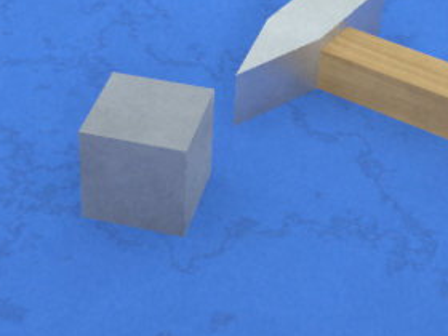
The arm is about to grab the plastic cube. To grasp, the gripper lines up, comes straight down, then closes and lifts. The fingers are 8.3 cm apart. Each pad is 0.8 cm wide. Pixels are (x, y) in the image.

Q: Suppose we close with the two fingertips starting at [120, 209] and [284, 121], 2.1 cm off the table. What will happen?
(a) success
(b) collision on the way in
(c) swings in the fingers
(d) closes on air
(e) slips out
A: e
